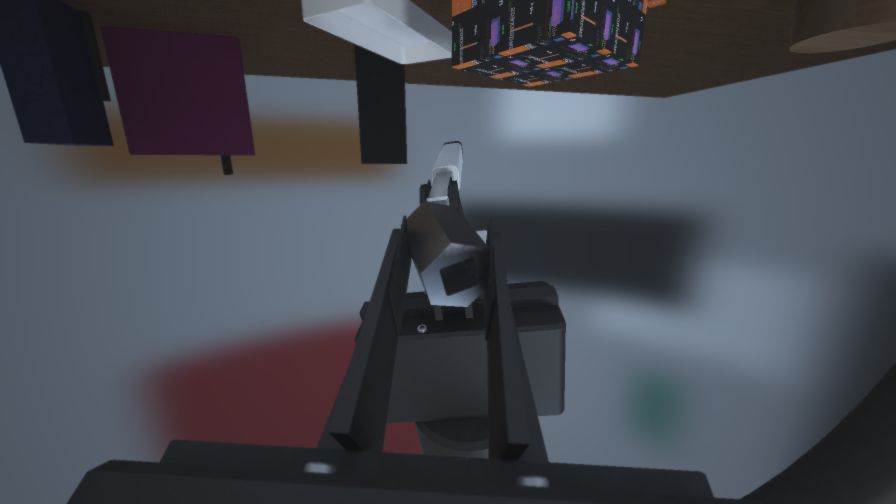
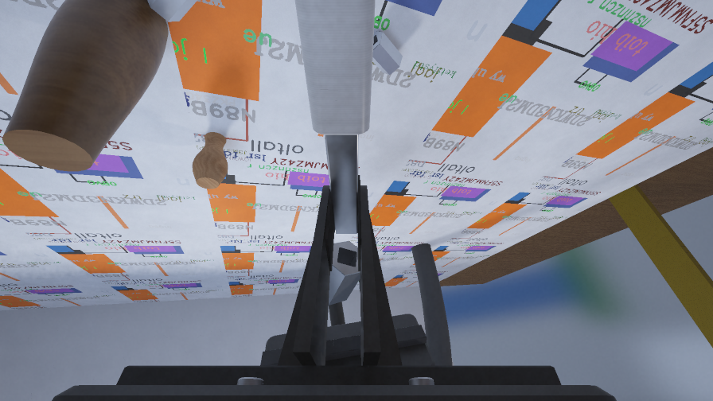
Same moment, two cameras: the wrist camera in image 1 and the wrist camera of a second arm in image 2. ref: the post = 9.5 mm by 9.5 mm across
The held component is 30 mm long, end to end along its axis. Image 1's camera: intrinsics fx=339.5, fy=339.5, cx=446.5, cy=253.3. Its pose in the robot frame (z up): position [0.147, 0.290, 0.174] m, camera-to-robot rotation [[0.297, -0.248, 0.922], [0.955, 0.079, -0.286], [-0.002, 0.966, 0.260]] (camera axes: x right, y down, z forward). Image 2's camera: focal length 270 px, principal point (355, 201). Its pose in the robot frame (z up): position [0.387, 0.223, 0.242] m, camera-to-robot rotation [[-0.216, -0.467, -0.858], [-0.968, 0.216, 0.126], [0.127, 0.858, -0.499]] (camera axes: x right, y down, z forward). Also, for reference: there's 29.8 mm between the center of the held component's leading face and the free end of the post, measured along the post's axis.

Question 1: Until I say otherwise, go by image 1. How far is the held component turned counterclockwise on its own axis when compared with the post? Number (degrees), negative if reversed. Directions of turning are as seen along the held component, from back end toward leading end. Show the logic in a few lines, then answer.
Across its leading end, its midline runs from (404, 239) to (458, 220)
Matched to the post, that would run from (404, 236) to (458, 222)
So it's rolled about 5° counterclockwise
So: +5
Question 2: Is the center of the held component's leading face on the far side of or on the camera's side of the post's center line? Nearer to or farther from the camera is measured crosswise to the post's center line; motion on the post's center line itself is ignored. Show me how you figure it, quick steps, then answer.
Image 1: leading end at (431, 229), post at (438, 208)
Image 2: leading end at (347, 256), post at (346, 226)
Let g be the gap along the axis, d the offset away from image 1's camera, and s the offset to the right in image 1
s ≈ -0.5 mm
In image 1 it looks 7.6 mm out along the axis: 0.32 g + 0.95 d + 0.01 s = 7.6
In image 2 it looks 15.7 mm out along the axis: 0.59 g + 0.77 d + 0.26 s = 15.7
Solving: g = 29.2 mm, d = -1.8 mm
So: camera's side
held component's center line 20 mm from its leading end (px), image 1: (448, 258)
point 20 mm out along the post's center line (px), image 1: (434, 225)
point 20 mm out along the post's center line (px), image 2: (347, 250)
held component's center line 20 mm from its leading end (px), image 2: (336, 277)
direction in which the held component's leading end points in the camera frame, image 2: [0.33, -0.71, -0.62]
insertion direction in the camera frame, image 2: [0.00, -0.66, -0.75]
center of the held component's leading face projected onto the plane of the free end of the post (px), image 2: (345, 221)
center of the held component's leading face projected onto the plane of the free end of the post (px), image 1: (438, 203)
